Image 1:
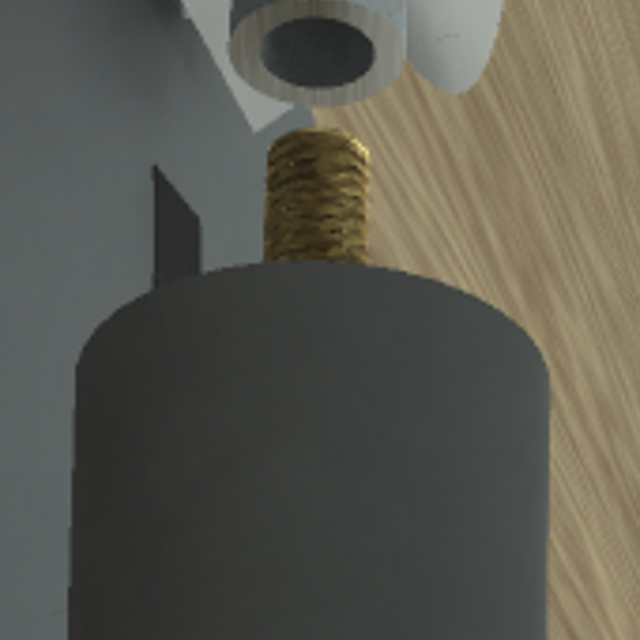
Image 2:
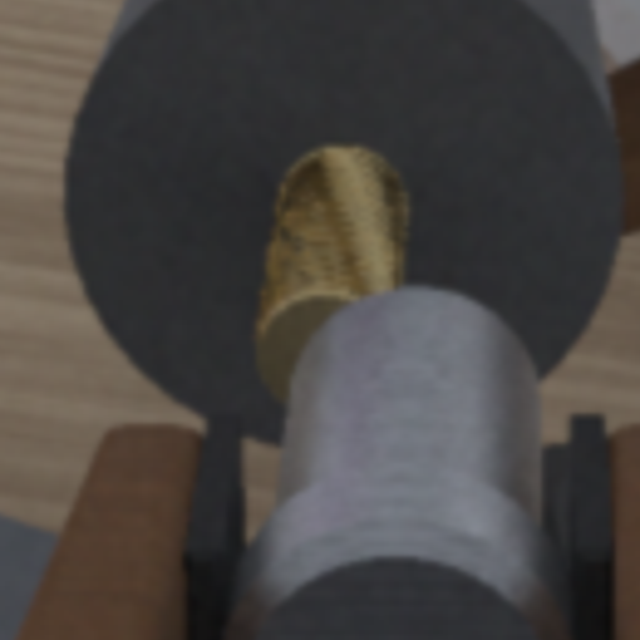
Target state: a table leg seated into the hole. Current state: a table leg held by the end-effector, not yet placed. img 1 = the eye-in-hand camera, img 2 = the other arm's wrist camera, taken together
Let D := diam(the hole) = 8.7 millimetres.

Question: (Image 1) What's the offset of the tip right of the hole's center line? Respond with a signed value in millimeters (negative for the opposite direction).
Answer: 0.4

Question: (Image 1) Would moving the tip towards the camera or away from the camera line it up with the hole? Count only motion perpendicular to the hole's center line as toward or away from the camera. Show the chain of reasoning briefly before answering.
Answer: Image 1: tip at (318, 154), hole at (317, 53)
Image 2: tip at (325, 355), hole at (415, 403)
Let g be the gap along the axis, d the offset away from image 1's camera, and s the offset to the right in image 1
s ≈ 0.4 mm
In image 1 it looks 7.6 mm out along the axis: 0.79 g + 0.61 d = 7.6
In image 2 it looks -5.1 mm across the axis (right is positive): -0.99 d - 0.12 s = -5.1
Solving: g = 5.7 mm, d = 5.1 mm
Answer: towards

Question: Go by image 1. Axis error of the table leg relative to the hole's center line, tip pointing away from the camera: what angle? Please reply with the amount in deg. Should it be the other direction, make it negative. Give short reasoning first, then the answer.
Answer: If it were straight, the table leg would be seen about 54° from end-on
It's seen about 54° from end-on
Its tail end leans 54 - 54 = 0°
Answer: 0

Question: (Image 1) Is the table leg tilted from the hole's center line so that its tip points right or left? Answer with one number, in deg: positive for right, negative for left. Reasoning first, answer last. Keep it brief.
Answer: Tip at (318, 154)
30 mm back along its center line: (310, 505)
If it were straight, that would be at (306, 505)
The difference has a component of 4.3 px right
At about 14.38 px/mm, that's 4.3 / 14.38 = 0.3 mm
Its tail end leans asin(0.3 / 30) = 1° that way, so its tip points left
Answer: -1
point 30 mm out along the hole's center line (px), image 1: (304, 398)
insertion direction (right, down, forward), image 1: [0.02, -0.85, 0.53]
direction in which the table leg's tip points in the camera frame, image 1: [0.01, -0.85, 0.53]
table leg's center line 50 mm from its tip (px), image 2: (363, 30)
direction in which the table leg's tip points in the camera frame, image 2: [-0.01, 0.29, -0.96]
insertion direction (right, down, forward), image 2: [-0.01, 0.28, -0.96]
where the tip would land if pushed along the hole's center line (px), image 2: (319, 401)
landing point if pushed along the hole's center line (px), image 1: (320, 94)
